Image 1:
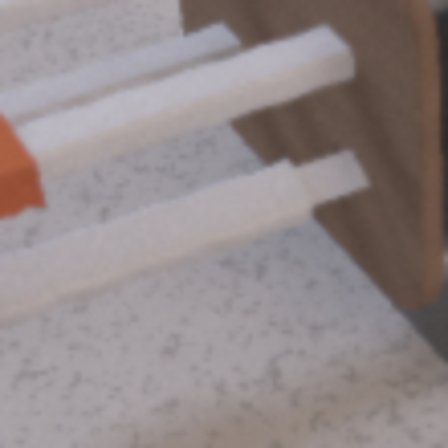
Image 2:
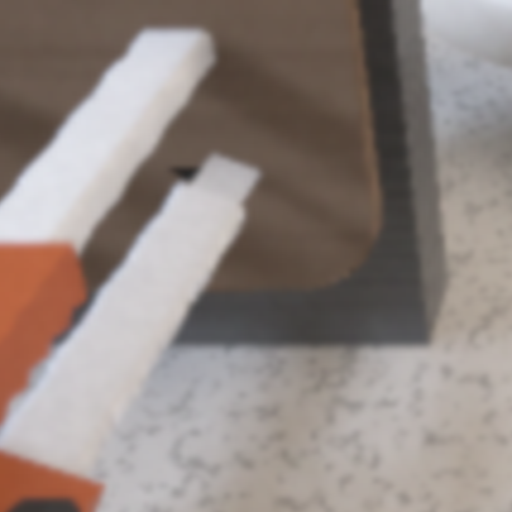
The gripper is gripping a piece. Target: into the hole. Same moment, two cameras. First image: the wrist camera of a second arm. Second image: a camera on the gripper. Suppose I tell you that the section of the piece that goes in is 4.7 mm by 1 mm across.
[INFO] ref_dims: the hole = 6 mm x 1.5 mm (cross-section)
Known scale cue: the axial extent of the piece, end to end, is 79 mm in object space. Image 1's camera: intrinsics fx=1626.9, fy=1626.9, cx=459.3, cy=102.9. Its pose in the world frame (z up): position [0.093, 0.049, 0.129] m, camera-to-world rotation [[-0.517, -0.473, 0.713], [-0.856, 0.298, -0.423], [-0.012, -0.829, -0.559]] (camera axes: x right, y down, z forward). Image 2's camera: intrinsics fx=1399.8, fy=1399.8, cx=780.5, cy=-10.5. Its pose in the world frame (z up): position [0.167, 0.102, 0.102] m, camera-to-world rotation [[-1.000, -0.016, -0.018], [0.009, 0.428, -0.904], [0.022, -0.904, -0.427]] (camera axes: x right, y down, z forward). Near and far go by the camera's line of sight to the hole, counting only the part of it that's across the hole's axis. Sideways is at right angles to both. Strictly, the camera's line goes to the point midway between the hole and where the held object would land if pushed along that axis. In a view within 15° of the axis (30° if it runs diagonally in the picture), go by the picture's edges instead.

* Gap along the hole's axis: 0.02 cm
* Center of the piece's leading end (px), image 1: (359, 169)
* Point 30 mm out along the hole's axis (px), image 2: (65, 388)
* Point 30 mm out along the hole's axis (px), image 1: (79, 258)
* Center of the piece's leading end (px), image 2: (235, 166)
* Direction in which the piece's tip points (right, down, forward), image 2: [0.01, -0.43, 0.90]
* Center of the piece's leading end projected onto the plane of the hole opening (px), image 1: (361, 168)
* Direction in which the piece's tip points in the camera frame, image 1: [0.87, -0.29, 0.41]
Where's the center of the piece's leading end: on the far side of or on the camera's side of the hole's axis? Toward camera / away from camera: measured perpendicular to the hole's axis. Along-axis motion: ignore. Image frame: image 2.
Camera's side
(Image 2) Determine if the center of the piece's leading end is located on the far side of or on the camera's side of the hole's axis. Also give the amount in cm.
Camera's side, 0.28 cm
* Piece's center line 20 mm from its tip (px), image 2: (148, 298)
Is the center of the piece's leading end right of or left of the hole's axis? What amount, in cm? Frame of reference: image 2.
Right, 0.24 cm
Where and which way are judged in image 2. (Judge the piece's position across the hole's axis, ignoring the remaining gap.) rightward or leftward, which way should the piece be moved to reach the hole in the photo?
leftward
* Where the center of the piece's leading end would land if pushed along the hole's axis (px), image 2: (236, 165)
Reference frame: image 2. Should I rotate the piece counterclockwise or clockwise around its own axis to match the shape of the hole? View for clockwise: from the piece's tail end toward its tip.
Counterclockwise
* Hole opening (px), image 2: (200, 174)
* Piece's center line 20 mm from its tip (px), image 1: (181, 231)
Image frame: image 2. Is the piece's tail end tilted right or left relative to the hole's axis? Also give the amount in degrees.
Left, 2°
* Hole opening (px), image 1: (345, 160)
